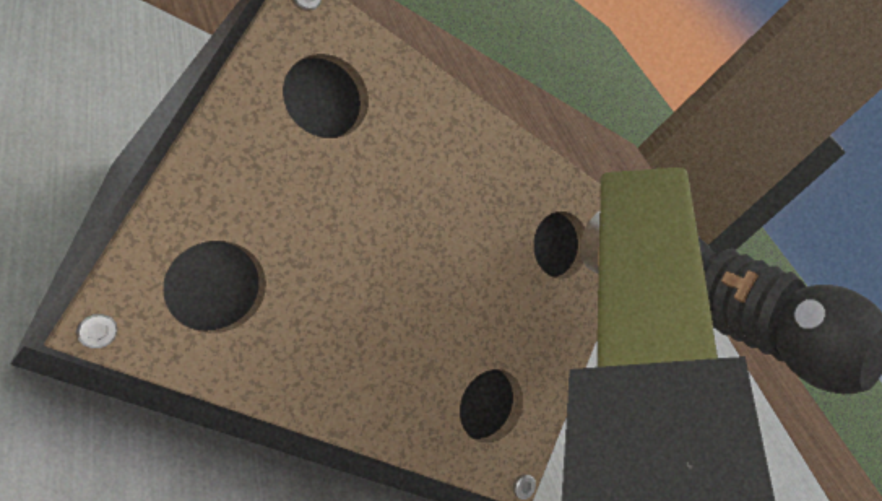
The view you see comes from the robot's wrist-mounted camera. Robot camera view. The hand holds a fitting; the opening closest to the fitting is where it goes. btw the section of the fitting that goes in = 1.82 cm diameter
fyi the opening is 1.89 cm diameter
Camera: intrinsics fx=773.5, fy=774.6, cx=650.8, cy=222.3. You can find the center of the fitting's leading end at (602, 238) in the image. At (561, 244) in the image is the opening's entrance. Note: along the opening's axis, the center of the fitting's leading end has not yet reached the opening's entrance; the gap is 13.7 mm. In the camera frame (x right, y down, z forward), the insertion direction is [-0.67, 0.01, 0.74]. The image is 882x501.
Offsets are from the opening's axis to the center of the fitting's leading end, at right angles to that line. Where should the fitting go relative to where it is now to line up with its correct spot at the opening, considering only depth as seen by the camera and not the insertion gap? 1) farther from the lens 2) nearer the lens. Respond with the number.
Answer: 2

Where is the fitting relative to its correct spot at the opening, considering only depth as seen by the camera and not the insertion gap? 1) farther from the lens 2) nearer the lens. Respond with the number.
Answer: 1

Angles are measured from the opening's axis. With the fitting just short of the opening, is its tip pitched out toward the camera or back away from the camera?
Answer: Out toward the camera

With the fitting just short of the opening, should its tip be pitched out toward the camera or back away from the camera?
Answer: Back away from the camera

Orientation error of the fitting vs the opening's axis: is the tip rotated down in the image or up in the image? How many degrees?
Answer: up, 18°

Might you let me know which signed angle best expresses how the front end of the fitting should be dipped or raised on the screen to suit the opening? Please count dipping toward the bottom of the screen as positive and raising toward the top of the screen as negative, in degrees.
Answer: +18°

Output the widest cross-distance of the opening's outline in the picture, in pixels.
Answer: 68 px

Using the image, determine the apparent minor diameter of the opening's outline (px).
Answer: 55 px

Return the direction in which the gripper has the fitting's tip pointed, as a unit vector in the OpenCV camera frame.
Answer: [-0.78, -0.31, 0.55]

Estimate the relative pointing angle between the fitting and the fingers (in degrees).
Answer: 49°

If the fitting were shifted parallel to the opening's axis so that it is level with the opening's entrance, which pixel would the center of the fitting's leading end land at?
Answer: (571, 237)
